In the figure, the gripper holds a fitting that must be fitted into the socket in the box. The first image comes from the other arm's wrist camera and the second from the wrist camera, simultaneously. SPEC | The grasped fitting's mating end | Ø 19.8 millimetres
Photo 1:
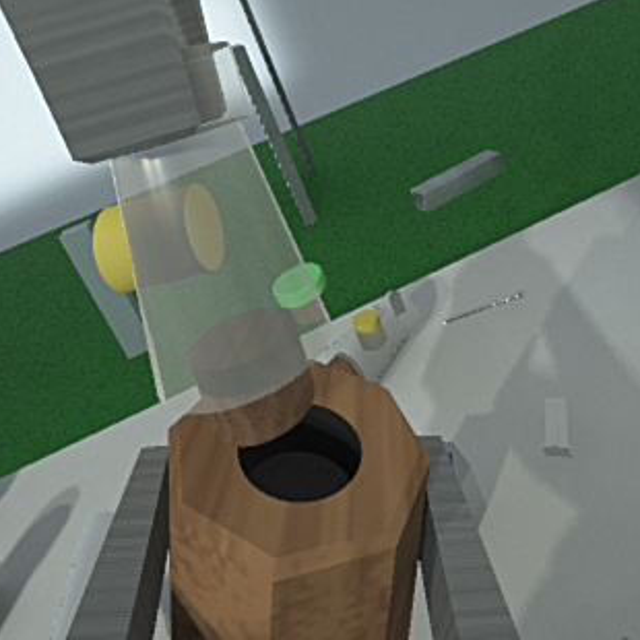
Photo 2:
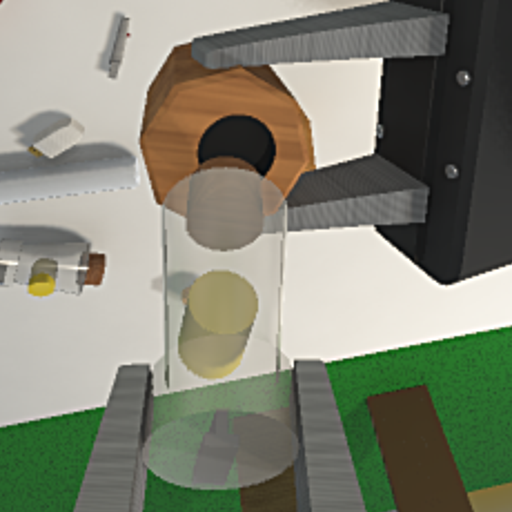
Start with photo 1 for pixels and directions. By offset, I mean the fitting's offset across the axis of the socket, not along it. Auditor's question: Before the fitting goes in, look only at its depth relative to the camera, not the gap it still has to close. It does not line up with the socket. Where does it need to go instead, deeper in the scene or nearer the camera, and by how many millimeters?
Nearer the camera, 3.6 mm
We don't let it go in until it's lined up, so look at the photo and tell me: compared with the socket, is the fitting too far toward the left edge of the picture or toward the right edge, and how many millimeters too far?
Toward the left edge, 6.7 mm
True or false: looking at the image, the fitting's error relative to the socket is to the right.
False
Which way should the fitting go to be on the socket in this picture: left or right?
right
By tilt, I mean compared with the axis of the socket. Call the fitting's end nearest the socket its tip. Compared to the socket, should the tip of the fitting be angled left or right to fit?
Left.
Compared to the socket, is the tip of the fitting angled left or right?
Right.
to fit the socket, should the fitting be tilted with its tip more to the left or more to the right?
left
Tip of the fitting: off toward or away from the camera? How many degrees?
Toward, 5°
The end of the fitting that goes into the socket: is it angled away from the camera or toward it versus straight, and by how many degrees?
Toward the camera, 5°
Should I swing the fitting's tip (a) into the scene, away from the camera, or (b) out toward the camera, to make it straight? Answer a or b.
a
